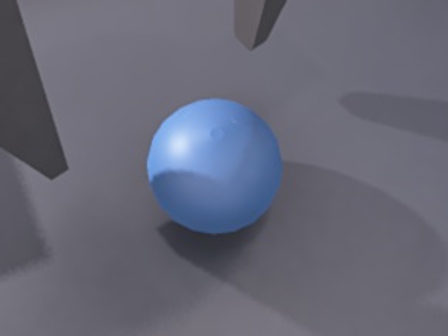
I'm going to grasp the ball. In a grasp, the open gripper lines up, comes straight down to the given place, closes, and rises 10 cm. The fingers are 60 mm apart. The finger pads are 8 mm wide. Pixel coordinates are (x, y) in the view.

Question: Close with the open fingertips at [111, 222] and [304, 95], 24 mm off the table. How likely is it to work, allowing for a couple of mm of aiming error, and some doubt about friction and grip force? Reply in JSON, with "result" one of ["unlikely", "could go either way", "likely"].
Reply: {"result": "could go either way"}
